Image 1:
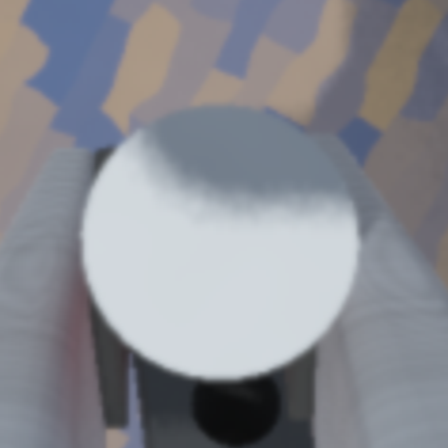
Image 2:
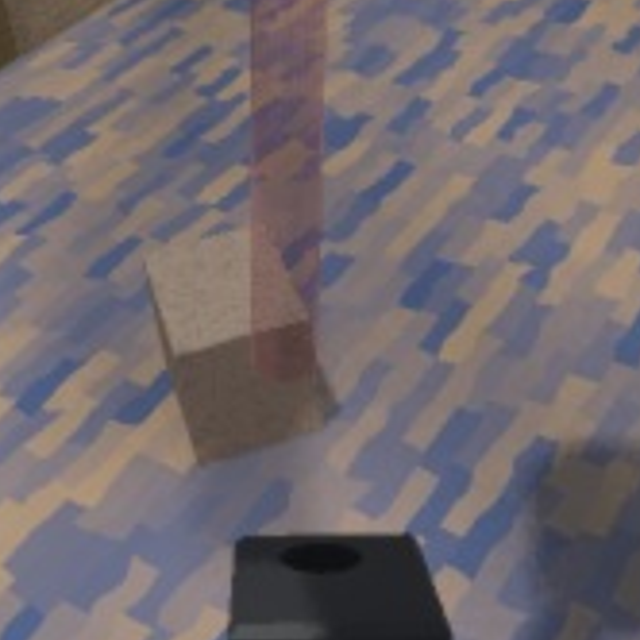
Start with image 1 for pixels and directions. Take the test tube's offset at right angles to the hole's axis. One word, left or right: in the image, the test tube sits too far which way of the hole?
left

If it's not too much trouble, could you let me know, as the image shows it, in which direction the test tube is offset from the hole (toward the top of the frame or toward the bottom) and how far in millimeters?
Toward the top of the frame, 2.9 mm

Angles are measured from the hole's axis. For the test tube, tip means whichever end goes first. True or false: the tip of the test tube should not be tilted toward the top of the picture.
True

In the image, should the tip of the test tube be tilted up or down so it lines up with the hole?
down

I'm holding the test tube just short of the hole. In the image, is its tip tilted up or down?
Up

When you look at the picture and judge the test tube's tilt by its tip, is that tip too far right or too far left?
The tip is too far left.

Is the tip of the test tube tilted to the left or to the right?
The tip is tilted to the left.
